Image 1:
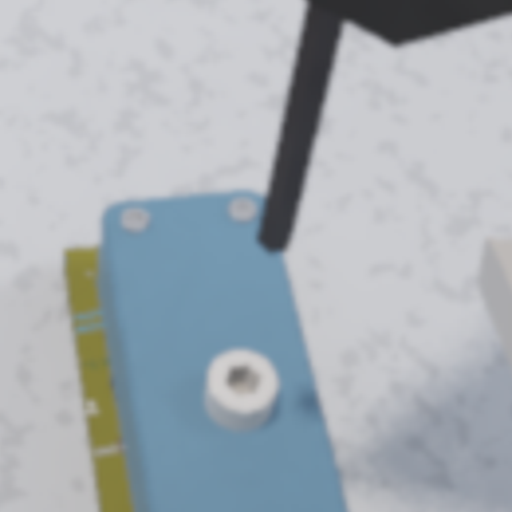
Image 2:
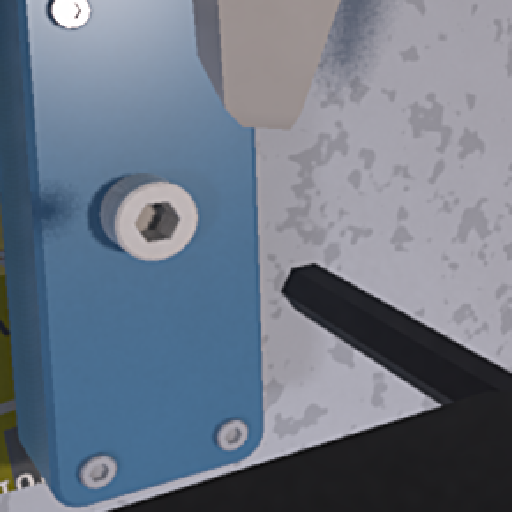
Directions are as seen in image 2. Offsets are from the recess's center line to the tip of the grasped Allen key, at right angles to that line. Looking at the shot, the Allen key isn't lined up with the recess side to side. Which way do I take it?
Left
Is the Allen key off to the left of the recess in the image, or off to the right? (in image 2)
It's off to the right.
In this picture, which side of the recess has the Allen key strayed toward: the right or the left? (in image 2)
It has strayed toward the right.
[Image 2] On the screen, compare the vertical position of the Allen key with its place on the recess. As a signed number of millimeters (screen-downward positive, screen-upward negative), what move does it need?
+2.5 mm
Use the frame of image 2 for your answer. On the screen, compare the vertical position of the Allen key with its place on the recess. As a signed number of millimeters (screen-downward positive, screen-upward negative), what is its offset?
-2.5 mm
